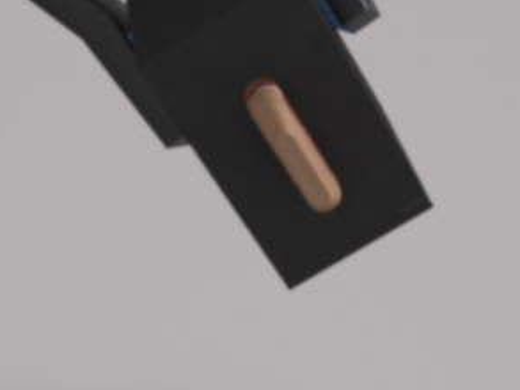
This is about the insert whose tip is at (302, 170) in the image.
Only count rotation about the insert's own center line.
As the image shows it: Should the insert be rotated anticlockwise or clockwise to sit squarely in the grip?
Anticlockwise
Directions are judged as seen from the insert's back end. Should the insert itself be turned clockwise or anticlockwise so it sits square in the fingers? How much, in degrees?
Clockwise, 4°
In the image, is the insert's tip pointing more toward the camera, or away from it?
Toward
